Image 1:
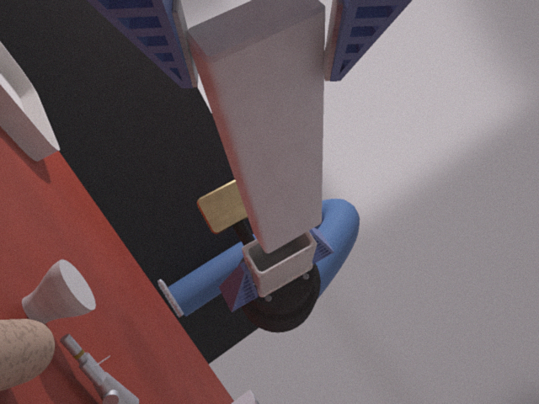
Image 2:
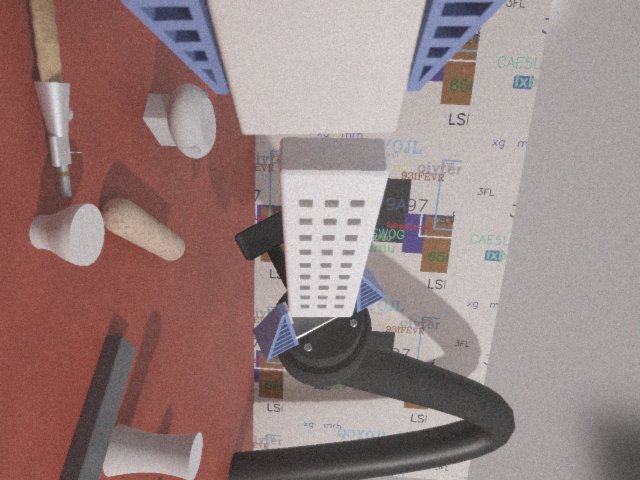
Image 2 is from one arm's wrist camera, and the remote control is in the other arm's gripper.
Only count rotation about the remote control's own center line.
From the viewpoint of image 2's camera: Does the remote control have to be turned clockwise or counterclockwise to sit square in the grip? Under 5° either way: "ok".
Counterclockwise
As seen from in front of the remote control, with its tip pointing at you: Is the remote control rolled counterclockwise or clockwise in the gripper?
Clockwise
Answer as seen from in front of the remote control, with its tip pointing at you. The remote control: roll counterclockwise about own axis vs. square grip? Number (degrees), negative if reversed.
-27.1
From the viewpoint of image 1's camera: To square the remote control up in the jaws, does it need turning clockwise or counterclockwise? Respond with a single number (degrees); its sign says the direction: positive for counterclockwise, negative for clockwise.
-27.1
